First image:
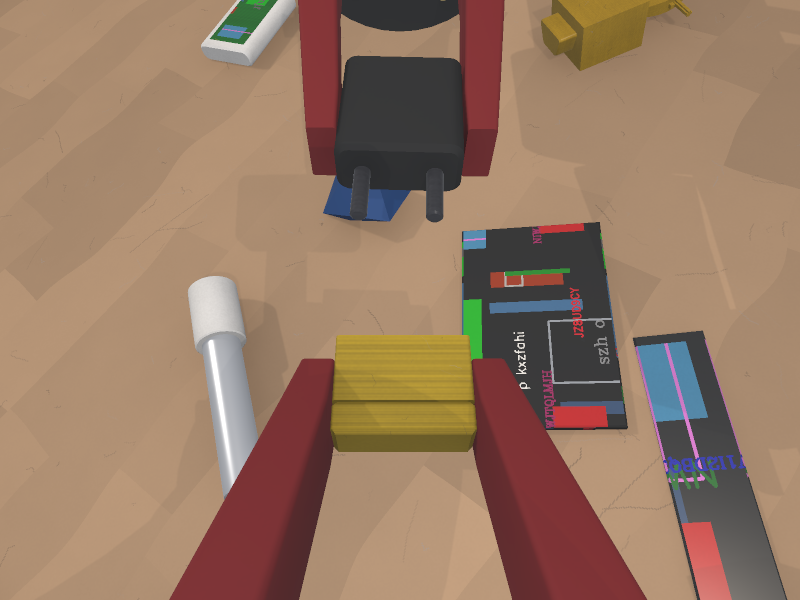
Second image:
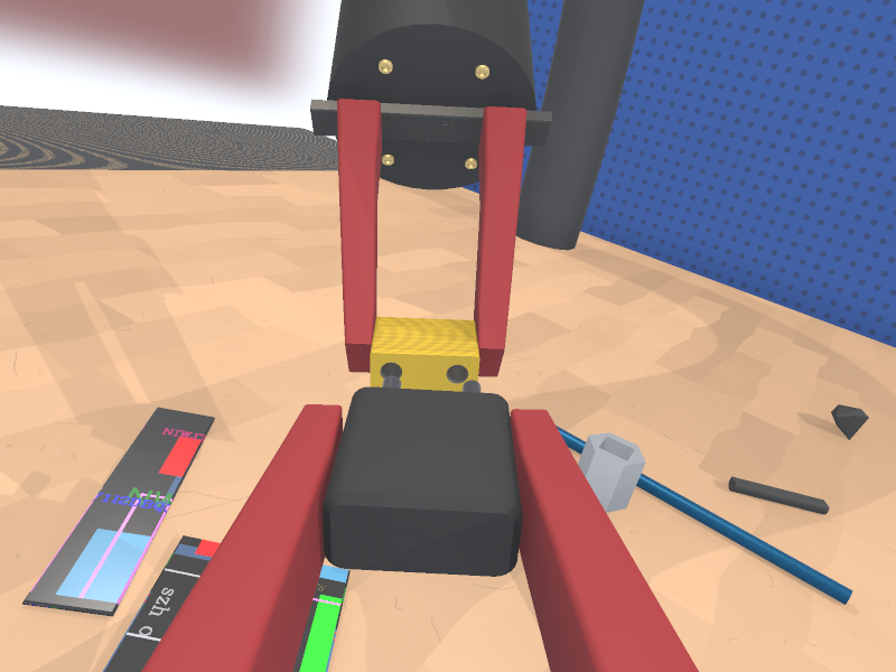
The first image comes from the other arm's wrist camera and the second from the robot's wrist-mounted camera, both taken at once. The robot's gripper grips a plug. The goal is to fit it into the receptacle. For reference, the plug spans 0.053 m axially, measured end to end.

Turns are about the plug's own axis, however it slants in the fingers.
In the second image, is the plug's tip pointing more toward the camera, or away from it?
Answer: Away
